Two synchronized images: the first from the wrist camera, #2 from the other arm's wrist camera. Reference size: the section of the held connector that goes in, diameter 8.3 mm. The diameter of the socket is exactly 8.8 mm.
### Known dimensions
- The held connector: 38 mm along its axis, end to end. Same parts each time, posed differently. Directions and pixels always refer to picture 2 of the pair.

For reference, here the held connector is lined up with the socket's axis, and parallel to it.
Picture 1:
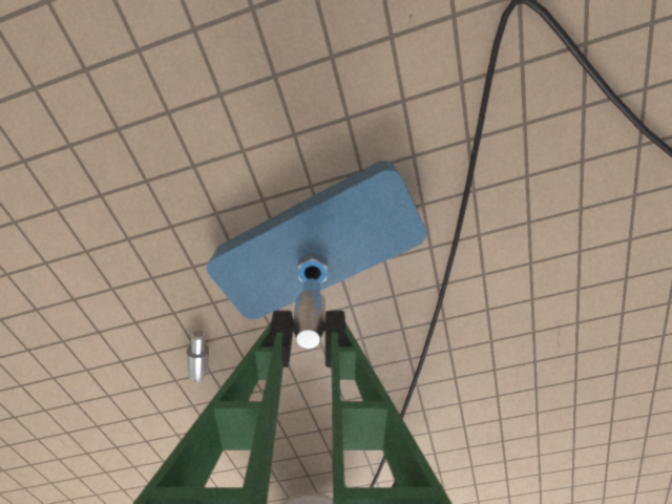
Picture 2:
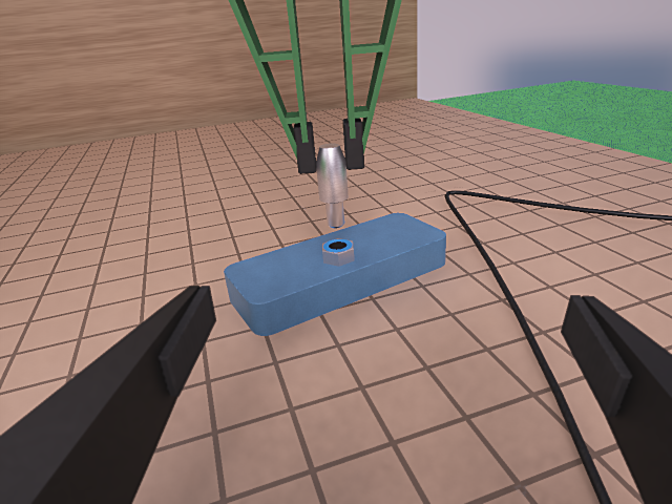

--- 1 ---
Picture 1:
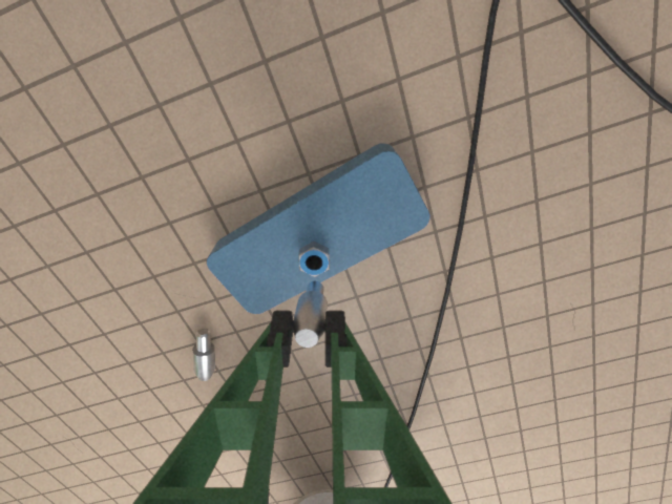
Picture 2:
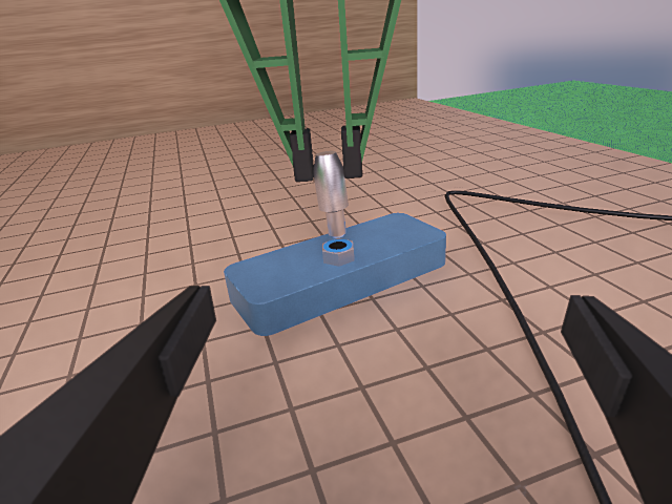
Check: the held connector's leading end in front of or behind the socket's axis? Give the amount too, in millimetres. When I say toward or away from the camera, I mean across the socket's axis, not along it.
8 mm in front
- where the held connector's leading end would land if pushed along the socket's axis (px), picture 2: (339, 253)
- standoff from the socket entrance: 9 mm

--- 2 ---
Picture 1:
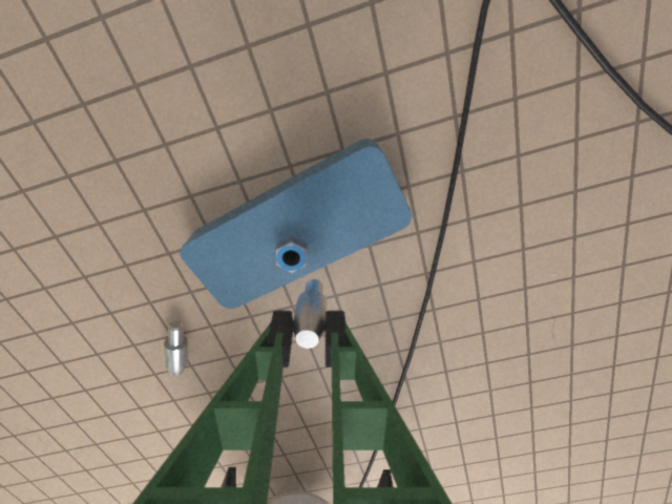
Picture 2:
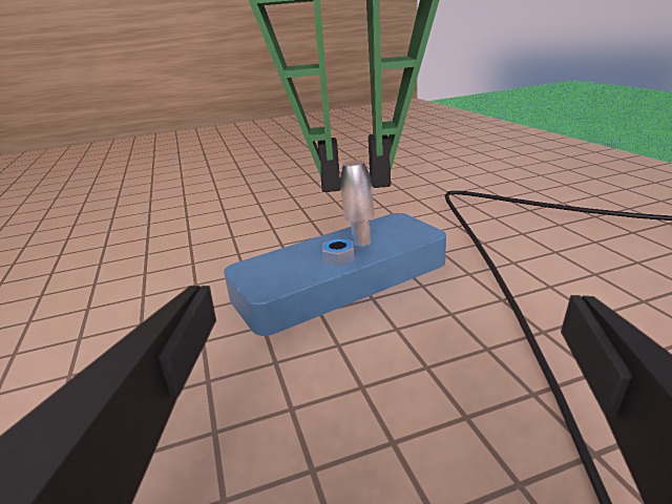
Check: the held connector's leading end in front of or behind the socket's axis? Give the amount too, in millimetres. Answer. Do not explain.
11 mm in front
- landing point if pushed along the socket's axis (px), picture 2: (363, 254)
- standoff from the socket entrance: 5 mm

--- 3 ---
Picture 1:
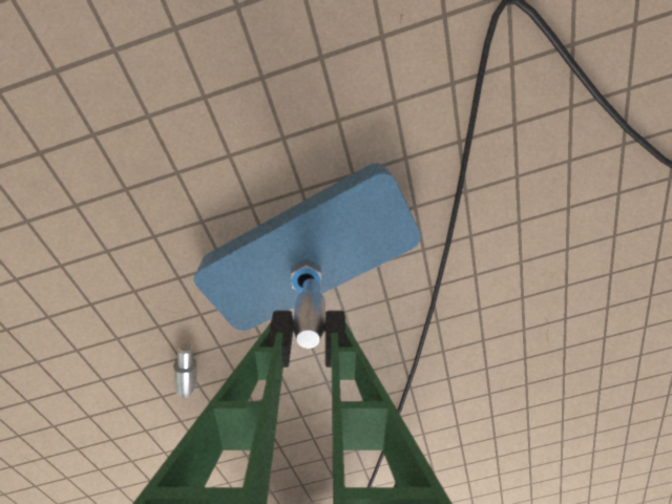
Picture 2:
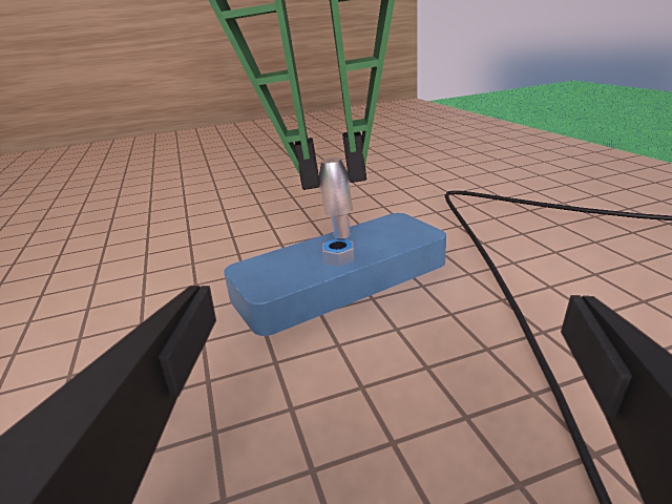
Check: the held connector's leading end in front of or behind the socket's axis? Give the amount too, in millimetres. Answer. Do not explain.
0 mm
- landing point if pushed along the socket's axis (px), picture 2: (343, 244)
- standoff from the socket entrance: 4 mm

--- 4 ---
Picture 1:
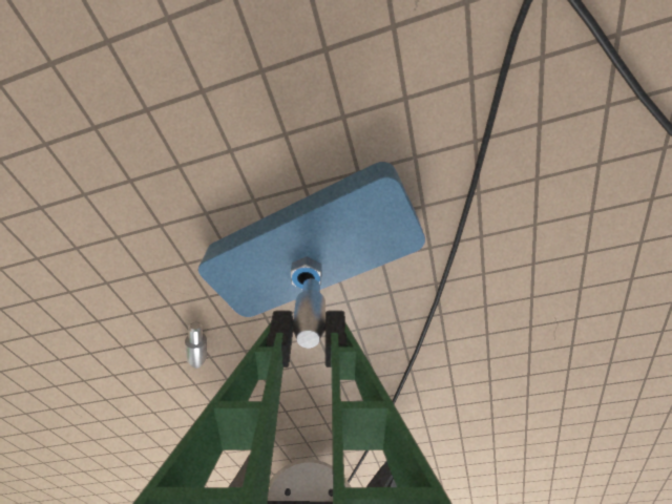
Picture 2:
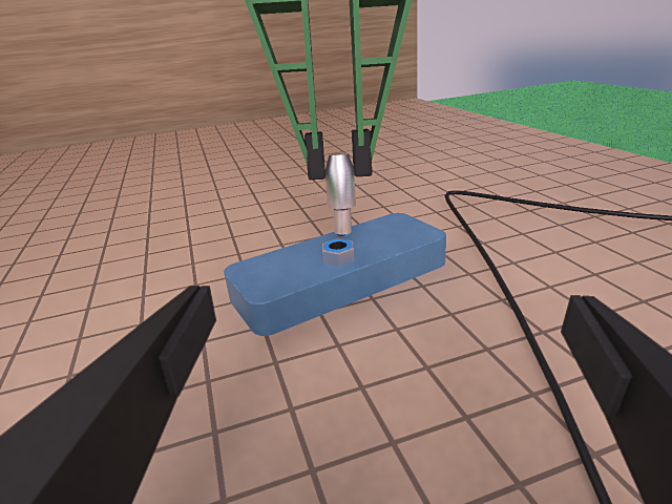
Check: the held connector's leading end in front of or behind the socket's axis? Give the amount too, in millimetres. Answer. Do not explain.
1 mm behind
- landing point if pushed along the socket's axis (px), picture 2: (344, 244)
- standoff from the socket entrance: 5 mm

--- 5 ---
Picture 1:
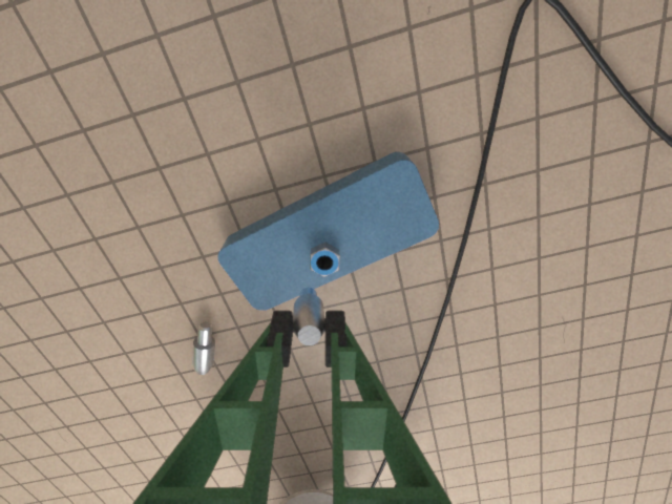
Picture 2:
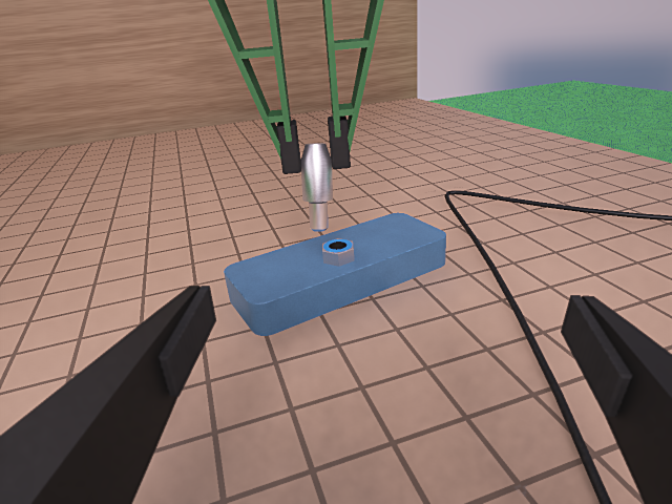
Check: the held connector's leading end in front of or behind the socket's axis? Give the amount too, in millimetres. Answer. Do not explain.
10 mm in front
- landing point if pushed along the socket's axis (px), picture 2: (321, 256)
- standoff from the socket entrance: 13 mm
